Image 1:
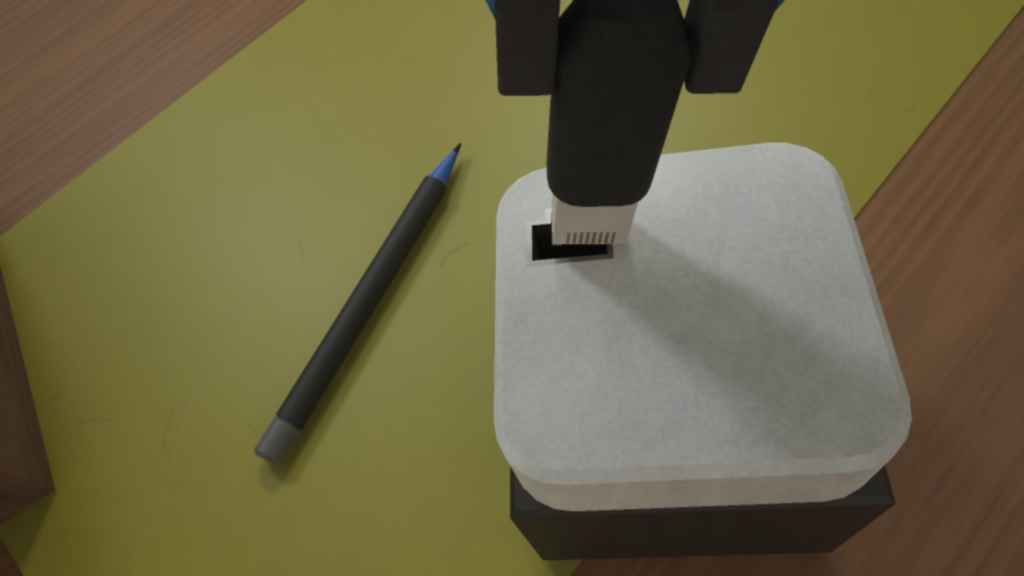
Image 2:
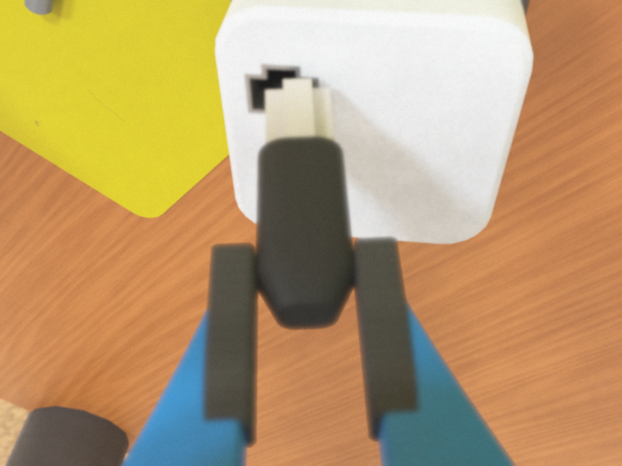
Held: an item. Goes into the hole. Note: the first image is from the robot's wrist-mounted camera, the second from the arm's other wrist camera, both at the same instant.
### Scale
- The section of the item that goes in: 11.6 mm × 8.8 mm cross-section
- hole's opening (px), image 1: (568, 239)
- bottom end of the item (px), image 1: (588, 226)
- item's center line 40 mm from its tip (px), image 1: (622, 38)
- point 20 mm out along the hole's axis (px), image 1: (554, 158)
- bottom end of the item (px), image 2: (298, 102)
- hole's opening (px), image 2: (282, 95)
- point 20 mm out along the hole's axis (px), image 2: (264, 165)
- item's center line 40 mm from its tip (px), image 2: (305, 283)
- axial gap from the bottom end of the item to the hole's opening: 2.4 mm
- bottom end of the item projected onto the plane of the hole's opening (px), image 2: (299, 94)
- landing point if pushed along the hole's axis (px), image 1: (589, 235)
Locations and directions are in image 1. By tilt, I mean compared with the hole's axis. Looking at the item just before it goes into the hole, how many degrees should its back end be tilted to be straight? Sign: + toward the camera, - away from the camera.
-6°
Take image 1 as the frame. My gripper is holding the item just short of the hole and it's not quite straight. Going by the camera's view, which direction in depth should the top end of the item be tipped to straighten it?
Away from the camera
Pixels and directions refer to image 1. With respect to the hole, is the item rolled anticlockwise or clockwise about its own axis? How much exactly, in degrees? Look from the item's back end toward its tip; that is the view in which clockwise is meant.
0°
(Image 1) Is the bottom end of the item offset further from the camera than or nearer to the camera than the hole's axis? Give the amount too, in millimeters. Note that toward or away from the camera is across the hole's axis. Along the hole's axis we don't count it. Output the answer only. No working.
further, 0.2 mm
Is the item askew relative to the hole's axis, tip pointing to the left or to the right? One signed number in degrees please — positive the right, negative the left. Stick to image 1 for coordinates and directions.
-9
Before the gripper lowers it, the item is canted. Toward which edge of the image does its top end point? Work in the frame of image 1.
Right
